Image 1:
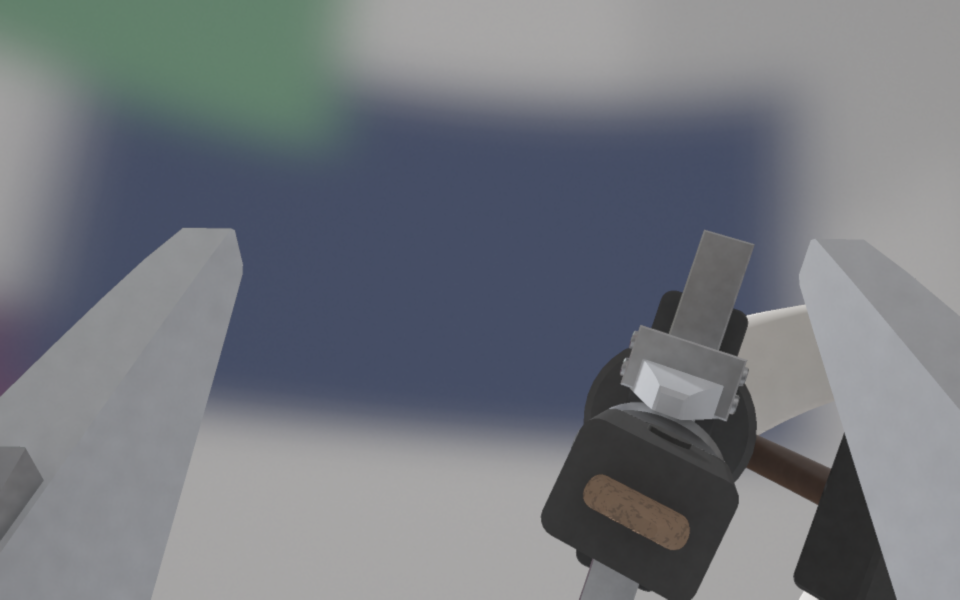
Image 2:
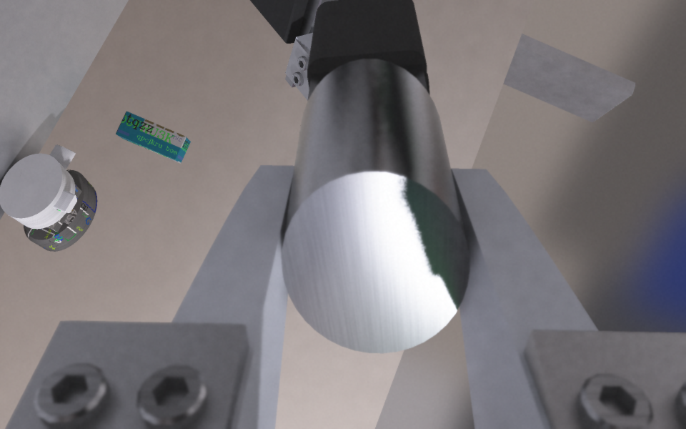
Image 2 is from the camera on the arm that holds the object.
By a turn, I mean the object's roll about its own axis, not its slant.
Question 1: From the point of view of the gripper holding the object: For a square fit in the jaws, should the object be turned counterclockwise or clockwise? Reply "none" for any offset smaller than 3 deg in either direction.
Clockwise

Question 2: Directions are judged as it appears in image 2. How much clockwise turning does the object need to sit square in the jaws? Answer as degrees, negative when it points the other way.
6.4

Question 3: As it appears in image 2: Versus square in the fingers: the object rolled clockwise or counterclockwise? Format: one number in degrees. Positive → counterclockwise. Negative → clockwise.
6.4

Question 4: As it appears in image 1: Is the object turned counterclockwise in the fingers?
No
